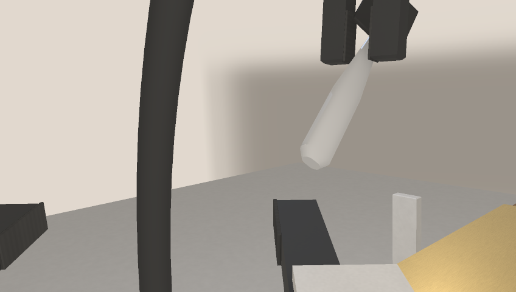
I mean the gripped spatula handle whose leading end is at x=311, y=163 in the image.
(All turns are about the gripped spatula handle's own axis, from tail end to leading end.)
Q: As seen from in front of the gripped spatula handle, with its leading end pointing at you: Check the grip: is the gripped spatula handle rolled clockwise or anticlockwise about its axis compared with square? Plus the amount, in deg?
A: Anticlockwise, 28°

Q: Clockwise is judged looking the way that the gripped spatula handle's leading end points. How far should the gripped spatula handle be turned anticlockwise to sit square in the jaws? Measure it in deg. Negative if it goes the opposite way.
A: 28

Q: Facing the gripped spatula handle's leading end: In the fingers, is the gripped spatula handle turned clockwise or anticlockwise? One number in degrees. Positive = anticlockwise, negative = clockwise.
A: 28

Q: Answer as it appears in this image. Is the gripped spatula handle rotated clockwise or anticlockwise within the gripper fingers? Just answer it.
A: Anticlockwise

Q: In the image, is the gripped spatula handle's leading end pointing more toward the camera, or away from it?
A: Toward
